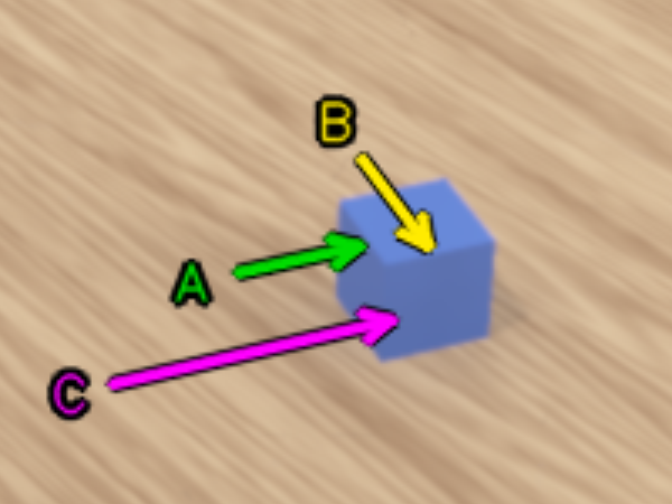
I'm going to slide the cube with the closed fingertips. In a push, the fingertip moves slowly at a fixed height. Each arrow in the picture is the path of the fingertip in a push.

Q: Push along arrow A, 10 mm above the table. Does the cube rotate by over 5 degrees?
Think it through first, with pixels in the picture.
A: The push goes from [239, 272] to [359, 246].
In the picture, it goes mostly right.
The center of mass is at [413, 268].
The push's line passes above the center of mass.
Pushing right, above the center of mass, turns it clockwise.
Answer: Yes.
